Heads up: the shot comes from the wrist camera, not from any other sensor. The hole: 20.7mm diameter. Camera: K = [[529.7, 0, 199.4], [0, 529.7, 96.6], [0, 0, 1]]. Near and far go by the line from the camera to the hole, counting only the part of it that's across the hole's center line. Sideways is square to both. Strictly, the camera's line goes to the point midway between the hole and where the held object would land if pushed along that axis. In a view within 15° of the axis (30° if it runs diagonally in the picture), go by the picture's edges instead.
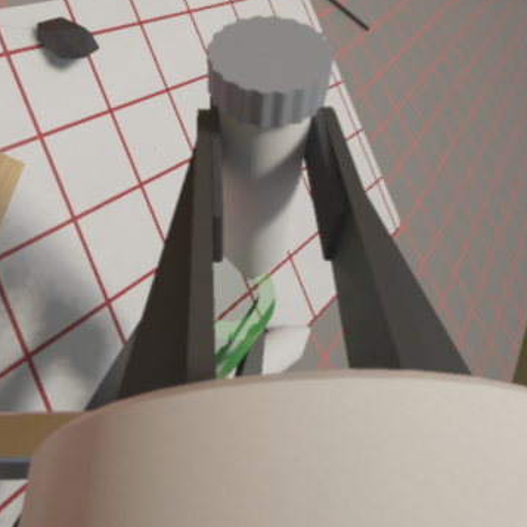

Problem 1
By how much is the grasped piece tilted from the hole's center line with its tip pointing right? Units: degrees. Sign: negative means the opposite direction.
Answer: 13
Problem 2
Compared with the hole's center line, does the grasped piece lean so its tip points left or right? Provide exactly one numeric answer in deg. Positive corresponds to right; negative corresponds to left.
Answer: 13
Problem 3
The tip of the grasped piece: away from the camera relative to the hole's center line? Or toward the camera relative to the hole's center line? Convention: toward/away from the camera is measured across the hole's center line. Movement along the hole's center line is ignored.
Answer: away
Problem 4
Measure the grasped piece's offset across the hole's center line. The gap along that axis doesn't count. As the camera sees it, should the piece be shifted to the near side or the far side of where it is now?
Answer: the near side
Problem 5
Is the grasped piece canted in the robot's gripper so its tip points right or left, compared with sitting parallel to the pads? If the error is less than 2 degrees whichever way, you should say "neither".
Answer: neither
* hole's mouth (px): [226, 287]
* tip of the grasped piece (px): [250, 272]
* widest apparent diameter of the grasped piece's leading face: 16 px
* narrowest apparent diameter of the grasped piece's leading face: 15 px
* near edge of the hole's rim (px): [210, 315]
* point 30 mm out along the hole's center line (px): [254, 235]
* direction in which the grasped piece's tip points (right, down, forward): [0.02, 0.73, 0.68]
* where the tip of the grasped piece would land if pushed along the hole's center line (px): [248, 277]
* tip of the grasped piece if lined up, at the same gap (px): [229, 282]
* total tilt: 14 degrees
